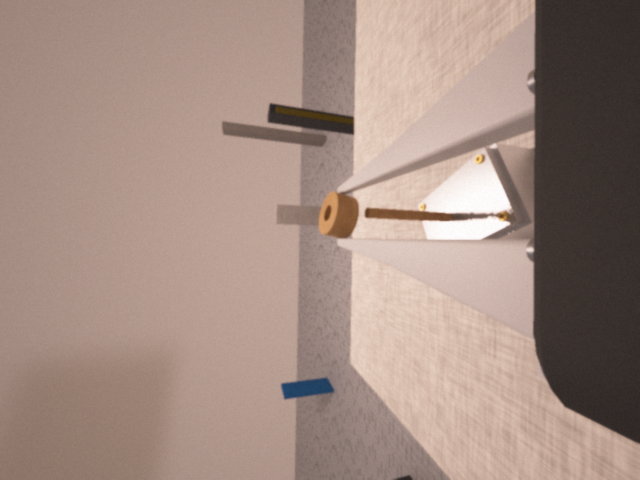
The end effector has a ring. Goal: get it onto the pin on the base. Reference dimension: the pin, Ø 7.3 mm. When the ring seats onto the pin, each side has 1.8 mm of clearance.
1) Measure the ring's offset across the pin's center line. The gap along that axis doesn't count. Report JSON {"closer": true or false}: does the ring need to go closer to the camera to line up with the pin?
{"closer": true}
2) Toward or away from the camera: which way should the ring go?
Toward the camera
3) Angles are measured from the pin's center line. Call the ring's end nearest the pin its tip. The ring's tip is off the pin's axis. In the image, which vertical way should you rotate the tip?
Up
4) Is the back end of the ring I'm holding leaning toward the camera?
Yes.
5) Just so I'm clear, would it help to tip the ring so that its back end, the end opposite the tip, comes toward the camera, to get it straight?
No
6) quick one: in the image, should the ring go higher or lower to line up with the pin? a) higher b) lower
a
